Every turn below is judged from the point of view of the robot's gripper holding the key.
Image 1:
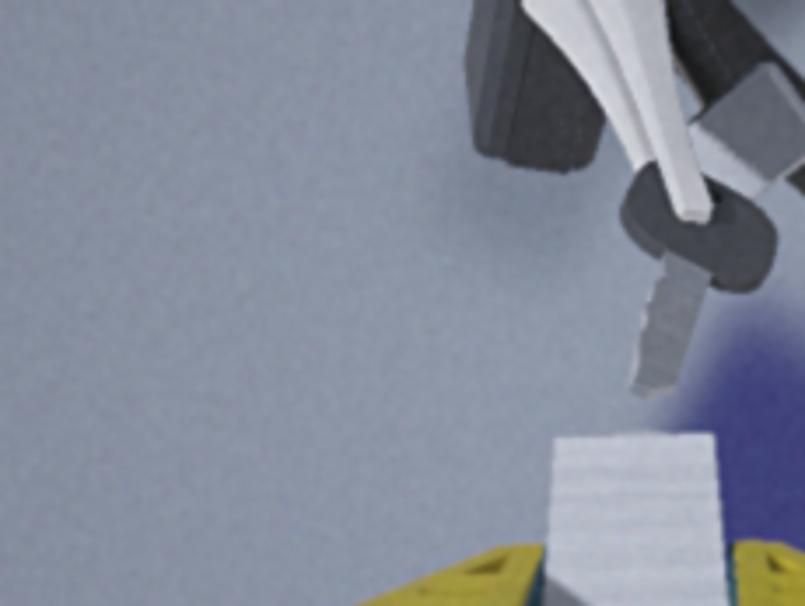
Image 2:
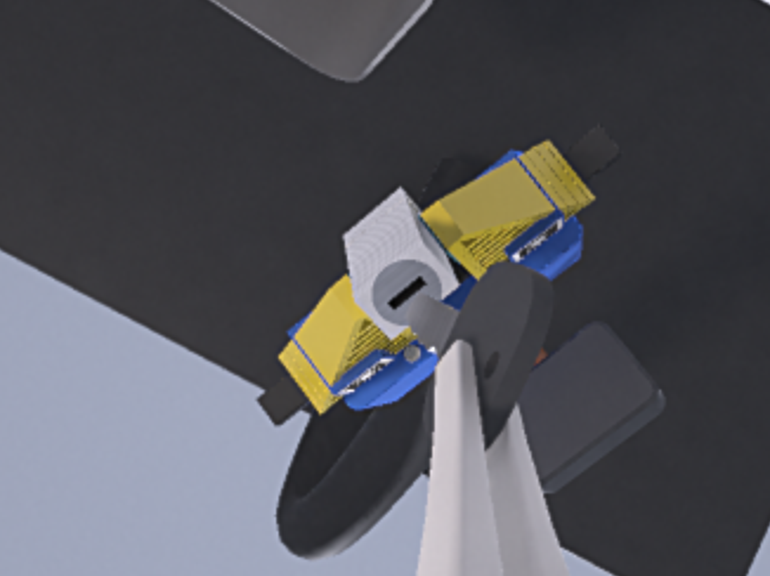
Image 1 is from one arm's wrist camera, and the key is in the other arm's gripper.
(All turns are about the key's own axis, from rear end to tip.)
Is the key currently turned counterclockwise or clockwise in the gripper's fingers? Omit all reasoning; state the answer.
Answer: counterclockwise

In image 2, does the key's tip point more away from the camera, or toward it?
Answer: away
